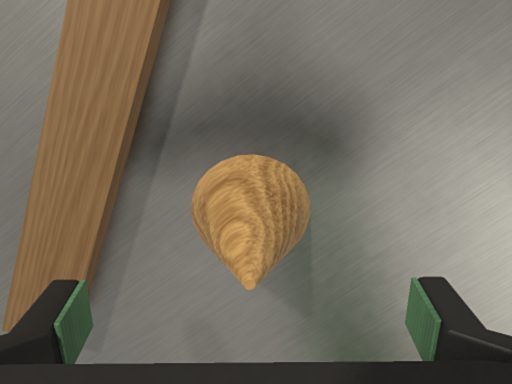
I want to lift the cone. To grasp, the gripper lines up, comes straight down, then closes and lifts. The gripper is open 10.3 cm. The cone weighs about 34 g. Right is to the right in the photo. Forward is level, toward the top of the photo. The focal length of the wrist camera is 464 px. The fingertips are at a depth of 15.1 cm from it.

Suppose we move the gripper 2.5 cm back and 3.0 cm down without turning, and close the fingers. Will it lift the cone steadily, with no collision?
No.

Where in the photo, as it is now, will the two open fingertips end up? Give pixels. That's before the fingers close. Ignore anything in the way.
(123, 310) and (377, 308)
